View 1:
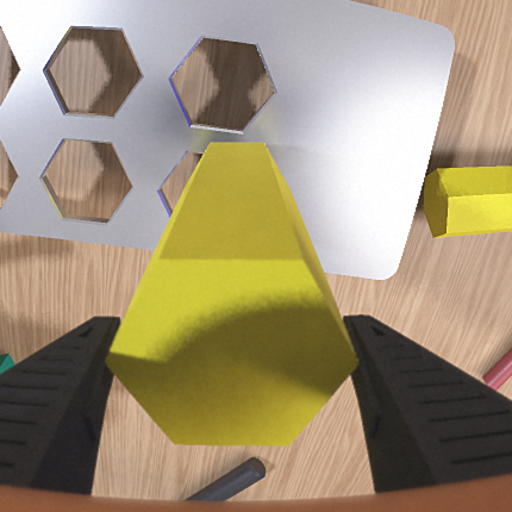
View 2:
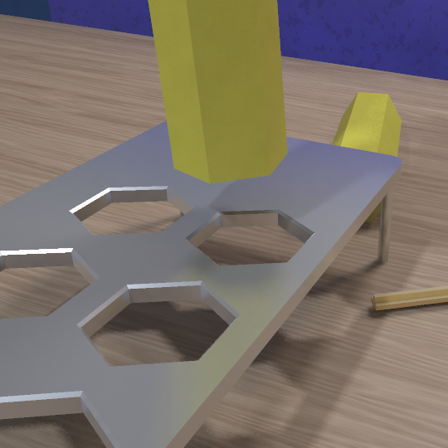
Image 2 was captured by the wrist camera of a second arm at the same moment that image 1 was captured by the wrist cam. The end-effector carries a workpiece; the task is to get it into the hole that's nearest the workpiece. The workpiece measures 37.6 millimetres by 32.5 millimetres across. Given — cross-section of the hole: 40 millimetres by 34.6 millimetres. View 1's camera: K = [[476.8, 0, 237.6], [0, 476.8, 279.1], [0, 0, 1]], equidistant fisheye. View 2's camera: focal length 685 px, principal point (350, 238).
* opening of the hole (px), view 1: (207, 196)
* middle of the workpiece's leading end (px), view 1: (237, 186)
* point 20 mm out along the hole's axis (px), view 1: (204, 213)
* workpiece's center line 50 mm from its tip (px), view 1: (235, 230)
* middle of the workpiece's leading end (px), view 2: (232, 160)
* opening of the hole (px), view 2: (251, 235)
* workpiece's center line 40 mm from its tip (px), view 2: (218, 37)
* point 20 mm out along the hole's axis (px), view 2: (249, 179)
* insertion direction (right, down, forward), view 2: [-0.04, 0.88, 0.48]
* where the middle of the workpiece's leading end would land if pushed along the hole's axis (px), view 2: (234, 215)
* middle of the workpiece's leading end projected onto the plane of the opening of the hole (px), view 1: (236, 172)
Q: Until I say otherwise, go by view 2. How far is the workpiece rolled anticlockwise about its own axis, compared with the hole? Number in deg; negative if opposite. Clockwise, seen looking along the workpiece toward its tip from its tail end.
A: 8
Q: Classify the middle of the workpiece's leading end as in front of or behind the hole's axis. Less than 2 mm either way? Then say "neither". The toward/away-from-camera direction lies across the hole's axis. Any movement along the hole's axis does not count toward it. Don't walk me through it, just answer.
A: behind
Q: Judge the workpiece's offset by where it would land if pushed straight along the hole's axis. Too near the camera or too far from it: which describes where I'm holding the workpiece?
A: Too far from it.
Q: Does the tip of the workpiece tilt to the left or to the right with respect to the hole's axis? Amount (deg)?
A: right, 4°
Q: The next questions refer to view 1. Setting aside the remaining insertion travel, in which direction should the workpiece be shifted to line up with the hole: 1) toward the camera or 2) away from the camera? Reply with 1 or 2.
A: 2
